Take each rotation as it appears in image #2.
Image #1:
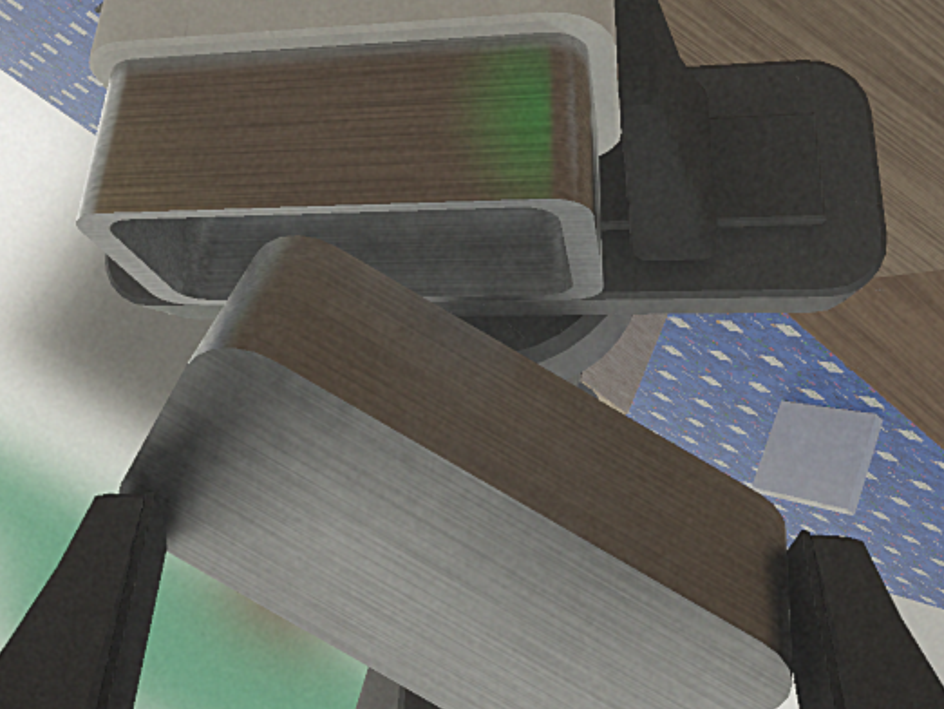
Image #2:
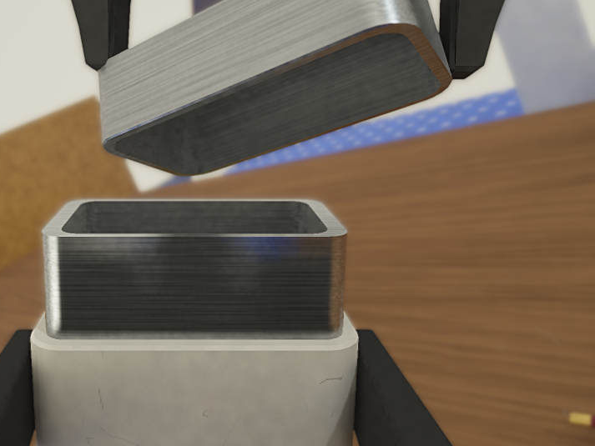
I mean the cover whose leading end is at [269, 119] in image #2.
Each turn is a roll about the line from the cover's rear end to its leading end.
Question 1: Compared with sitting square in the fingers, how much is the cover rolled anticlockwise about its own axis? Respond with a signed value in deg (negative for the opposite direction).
25
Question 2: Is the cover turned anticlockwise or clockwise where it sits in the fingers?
anticlockwise
